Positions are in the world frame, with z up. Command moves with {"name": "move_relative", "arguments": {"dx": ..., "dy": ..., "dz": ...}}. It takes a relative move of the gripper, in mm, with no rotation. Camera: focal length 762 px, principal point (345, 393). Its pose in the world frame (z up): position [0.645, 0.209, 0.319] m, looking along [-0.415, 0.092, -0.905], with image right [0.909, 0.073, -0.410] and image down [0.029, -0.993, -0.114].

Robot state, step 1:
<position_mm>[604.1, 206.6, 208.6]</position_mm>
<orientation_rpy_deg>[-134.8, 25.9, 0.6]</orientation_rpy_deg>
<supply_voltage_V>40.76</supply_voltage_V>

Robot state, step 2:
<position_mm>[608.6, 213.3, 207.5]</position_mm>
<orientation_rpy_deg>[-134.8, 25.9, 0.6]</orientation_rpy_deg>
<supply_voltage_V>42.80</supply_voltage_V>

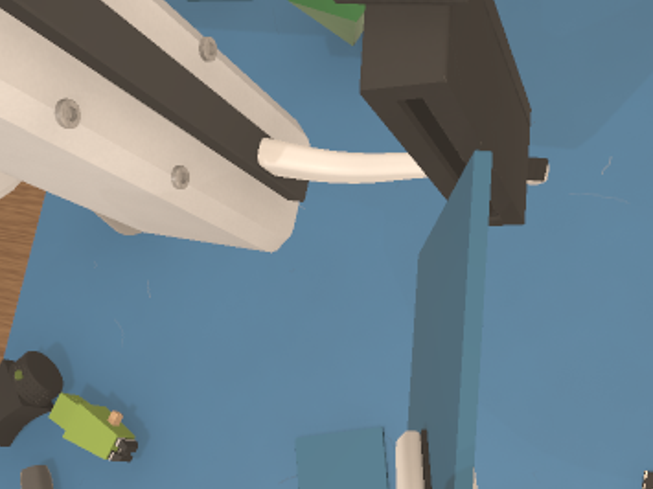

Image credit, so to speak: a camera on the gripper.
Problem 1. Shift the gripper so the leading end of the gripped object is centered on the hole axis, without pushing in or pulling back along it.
{"name": "move_relative", "arguments": {"dx": -0.3, "dy": 0.3, "dz": -6.7}}
